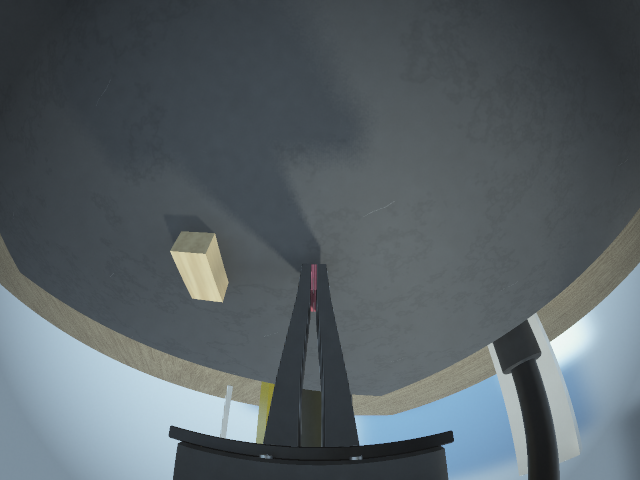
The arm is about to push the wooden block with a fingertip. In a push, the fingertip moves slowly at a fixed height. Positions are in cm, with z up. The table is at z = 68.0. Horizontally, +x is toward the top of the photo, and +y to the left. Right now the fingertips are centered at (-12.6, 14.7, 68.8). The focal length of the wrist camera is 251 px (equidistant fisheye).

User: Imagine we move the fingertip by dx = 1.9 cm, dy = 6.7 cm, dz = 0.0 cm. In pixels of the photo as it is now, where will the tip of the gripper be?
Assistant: (202, 253)

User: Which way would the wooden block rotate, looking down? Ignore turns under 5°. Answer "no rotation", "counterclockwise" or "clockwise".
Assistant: counterclockwise

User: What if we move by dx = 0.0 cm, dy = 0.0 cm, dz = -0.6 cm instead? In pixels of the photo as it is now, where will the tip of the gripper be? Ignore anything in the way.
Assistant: (314, 269)

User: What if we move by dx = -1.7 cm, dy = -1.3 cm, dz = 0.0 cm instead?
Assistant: (334, 292)

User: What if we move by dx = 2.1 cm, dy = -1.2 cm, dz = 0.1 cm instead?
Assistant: (334, 252)
